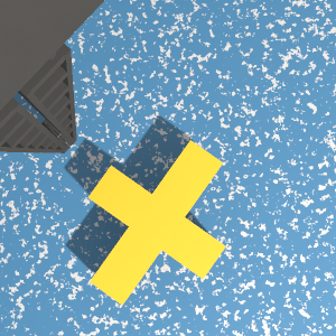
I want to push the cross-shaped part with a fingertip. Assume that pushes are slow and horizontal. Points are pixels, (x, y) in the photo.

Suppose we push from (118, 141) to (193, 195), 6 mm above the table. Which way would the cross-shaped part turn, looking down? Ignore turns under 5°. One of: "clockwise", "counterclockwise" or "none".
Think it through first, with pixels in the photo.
In the photo, it goes mostly right.
The center of mass is at (157, 223).
The push's line passes above the center of mass.
Pushing right, above the center of mass, turns it clockwise.
Answer: clockwise
